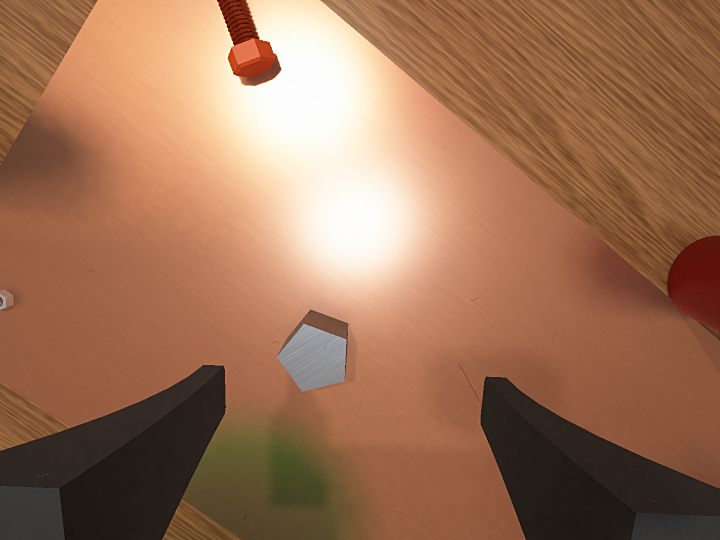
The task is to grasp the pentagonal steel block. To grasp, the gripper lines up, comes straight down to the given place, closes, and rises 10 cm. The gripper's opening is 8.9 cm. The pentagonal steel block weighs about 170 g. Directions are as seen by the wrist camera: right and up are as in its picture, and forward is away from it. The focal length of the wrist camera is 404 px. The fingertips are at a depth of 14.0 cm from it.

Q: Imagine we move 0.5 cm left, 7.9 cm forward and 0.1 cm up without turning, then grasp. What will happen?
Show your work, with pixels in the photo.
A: Open fingertips: (264, 344) and (429, 351)
Their height above the table: 0.9 cm
Way in: clear.
The fingers overlap it by 1.6 cm from their tips.
Width at the pads: 3.4 cm
Once gripped, the pads press on it head-on.
Weight: about 170 g
Center of mass: (317, 349), 0.1 cm horizontally from the middle of where it's gripped
The pads can hold that.
Answer: It's held firmly, and lifts cleanly.

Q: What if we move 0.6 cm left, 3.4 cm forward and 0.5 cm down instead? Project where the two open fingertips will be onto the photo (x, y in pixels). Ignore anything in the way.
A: (236, 377) and (443, 386)

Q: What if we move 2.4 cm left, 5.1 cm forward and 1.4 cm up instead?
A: (211, 327) and (399, 335)

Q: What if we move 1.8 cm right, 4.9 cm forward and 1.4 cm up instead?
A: (299, 328) and (490, 336)
